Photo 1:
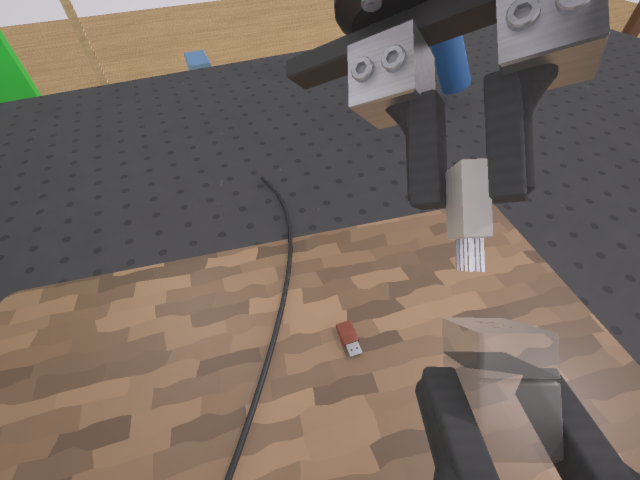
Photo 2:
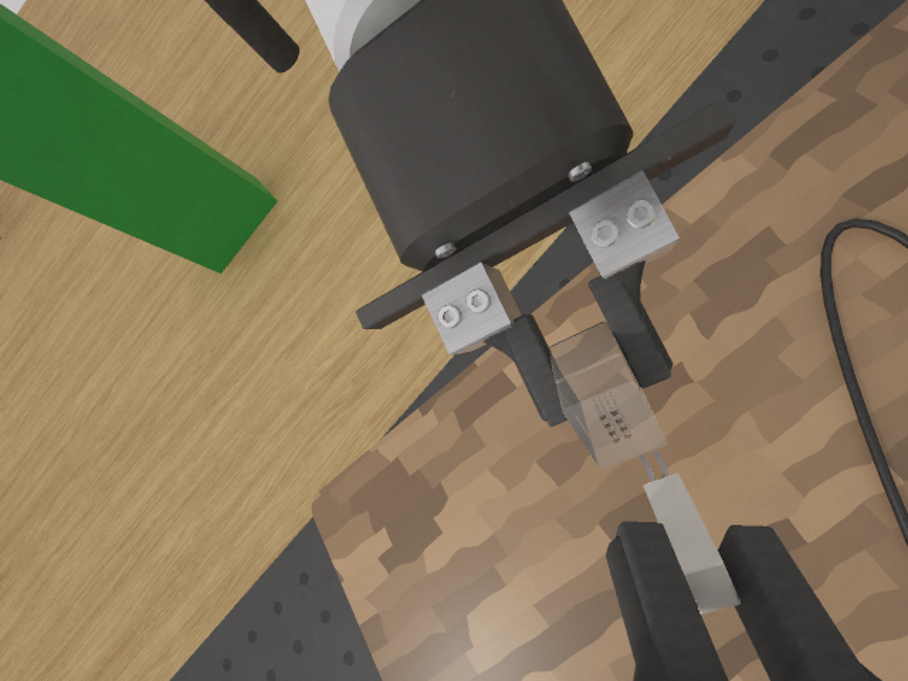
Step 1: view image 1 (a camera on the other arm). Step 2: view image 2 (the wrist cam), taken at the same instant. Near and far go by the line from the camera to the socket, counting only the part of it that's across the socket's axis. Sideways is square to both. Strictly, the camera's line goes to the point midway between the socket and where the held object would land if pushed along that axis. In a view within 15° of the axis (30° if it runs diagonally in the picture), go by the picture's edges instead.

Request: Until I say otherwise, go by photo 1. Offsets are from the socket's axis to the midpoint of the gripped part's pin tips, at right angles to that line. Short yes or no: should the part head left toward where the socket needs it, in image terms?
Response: No
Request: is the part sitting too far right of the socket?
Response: no
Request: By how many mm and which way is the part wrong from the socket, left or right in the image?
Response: 4 mm left
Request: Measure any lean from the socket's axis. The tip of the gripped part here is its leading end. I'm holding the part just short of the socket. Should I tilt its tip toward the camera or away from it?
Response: Toward the camera.
